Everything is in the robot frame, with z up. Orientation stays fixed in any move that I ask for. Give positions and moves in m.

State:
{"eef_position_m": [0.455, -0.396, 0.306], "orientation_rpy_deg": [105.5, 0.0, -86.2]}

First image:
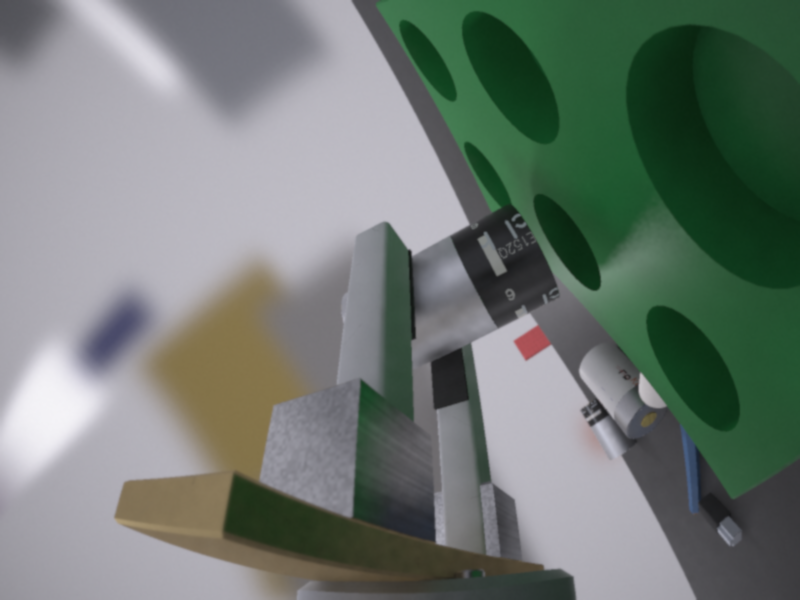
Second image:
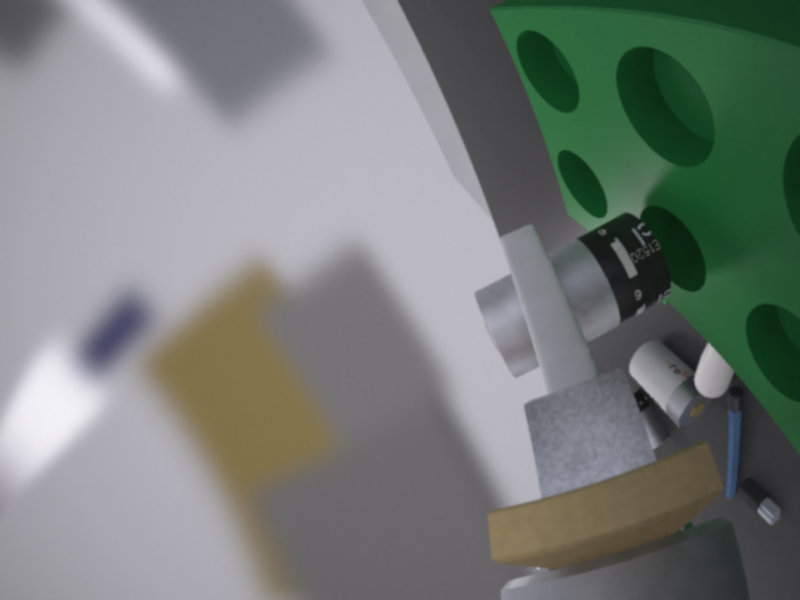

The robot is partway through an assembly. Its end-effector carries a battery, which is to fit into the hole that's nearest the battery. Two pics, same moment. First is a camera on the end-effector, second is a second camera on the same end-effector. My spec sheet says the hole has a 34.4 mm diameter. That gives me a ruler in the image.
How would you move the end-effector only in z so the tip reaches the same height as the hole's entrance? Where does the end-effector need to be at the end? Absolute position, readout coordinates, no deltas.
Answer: [0.455, -0.396, 0.297]
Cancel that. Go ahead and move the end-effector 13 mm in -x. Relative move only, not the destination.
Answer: [-0.013, 0.000, 0.000]
